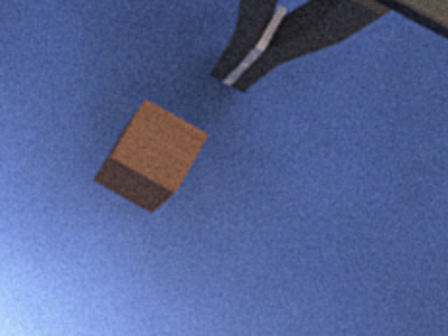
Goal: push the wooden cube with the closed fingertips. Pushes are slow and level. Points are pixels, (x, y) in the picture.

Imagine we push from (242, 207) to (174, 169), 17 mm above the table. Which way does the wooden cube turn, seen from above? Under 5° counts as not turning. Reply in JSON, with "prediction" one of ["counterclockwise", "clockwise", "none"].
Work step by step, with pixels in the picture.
In the picture, it goes mostly left.
The center of mass is at (148, 158).
The push's line passes through the center of mass.
Pushing left, through the center of mass, slides it with almost no turn.
Answer: {"prediction": "none"}
